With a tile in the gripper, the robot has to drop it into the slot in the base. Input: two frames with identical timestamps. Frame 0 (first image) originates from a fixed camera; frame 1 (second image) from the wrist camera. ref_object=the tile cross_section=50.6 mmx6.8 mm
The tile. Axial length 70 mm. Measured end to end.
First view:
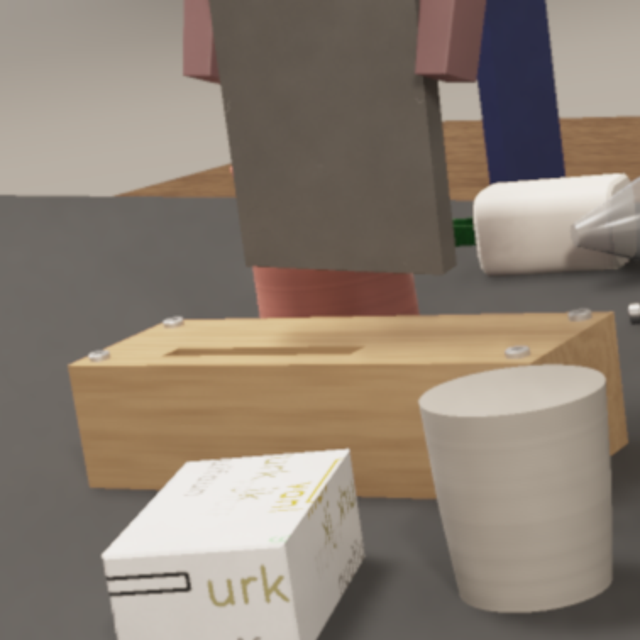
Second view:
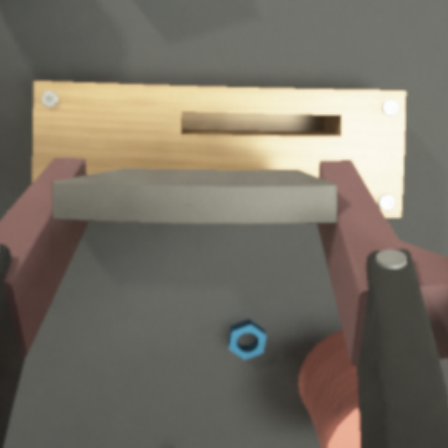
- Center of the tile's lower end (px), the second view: (210, 181)
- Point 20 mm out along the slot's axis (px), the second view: (270, 128)
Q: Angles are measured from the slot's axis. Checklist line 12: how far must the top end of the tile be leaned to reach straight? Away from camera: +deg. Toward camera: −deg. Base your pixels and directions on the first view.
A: 6.5°
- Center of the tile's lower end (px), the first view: (349, 266)
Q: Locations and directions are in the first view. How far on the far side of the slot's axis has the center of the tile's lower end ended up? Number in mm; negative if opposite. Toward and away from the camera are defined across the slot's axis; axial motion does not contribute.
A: +4.5
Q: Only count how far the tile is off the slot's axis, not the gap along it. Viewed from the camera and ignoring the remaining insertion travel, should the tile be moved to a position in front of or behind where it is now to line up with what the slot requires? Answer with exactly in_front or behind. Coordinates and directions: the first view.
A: in_front
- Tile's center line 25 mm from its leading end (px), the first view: (336, 158)
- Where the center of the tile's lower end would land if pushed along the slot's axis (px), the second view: (209, 174)
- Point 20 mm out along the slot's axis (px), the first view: (247, 264)
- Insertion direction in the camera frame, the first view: [0.15, 0.95, 0.28]
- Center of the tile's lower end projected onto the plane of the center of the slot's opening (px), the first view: (358, 332)
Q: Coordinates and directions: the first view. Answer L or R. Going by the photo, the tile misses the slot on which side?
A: R
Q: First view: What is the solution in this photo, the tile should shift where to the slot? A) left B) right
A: A
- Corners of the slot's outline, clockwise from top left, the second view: (181, 111), (342, 114), (341, 137), (180, 134)
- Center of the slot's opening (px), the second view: (262, 124)
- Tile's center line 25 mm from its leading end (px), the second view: (206, 187)
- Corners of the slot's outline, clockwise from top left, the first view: (160, 356), (178, 348), (366, 346), (350, 354)
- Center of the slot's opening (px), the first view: (261, 351)
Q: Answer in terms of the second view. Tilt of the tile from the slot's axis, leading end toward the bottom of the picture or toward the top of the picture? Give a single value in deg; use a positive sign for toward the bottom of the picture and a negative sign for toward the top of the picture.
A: +5.0
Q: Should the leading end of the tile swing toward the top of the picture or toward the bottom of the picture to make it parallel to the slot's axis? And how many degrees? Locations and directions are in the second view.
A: 5.0 degrees up
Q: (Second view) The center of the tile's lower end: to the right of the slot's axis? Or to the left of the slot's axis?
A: Left
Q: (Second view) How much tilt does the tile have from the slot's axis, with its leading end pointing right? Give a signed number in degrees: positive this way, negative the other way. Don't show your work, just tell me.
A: +4.3
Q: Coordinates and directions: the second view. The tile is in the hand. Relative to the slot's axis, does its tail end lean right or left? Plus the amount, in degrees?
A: 4.3 degrees left
